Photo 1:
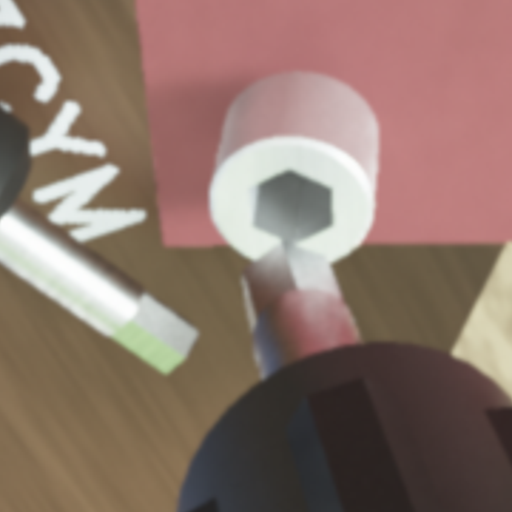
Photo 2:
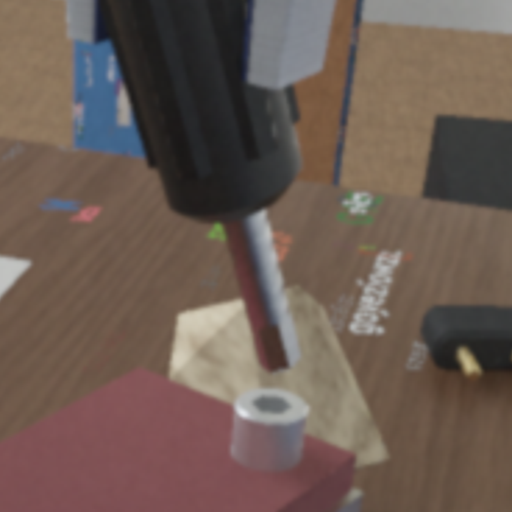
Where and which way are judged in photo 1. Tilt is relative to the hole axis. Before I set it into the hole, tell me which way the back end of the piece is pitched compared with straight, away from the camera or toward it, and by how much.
Toward the camera by 16.4°
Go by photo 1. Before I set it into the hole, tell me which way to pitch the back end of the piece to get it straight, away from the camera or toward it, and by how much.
Away from the camera by 16.4°
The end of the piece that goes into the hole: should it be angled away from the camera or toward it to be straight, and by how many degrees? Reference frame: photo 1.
Toward the camera, 16.4°
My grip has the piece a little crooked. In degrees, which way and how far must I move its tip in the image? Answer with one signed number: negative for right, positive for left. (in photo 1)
-11.2°
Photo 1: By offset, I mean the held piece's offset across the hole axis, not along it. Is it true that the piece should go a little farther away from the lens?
No
